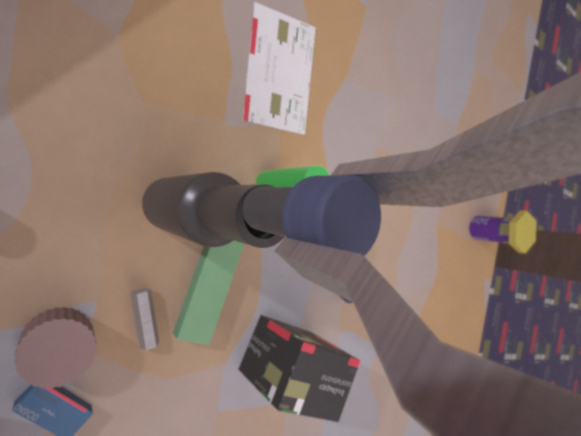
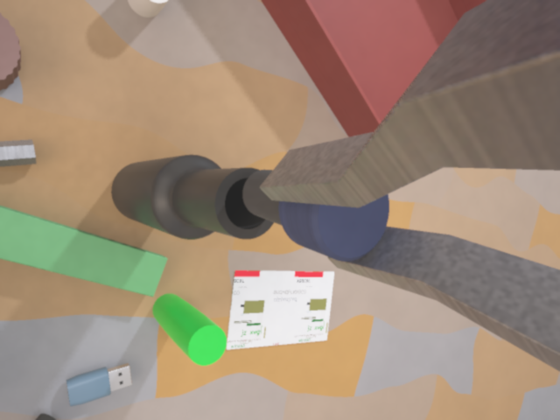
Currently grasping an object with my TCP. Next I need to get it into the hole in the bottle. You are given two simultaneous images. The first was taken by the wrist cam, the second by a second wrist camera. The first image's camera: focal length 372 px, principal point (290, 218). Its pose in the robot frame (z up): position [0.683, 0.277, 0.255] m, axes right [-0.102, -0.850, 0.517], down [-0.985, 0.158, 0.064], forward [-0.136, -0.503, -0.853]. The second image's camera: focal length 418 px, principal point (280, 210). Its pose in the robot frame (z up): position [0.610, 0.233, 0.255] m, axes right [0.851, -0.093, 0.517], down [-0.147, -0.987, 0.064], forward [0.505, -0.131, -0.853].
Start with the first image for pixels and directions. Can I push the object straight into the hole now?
No. Swing the object's back end 4° towards the camera, pivoting on its tip. Move the object 2.6 mm down in the image and 3.7 mm away from the camera. Then guide it straight in.
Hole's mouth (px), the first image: (264, 216)
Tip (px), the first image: (261, 208)
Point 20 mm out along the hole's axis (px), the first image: (294, 220)
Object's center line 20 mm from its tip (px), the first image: (297, 213)
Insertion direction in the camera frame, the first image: [-0.52, -0.06, 0.85]
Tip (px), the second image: (264, 193)
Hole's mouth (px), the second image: (248, 203)
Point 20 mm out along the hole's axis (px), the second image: (282, 207)
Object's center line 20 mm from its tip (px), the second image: (299, 201)
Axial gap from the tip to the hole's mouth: 4.4 mm
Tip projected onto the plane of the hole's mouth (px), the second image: (257, 192)
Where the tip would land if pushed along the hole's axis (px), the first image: (256, 207)
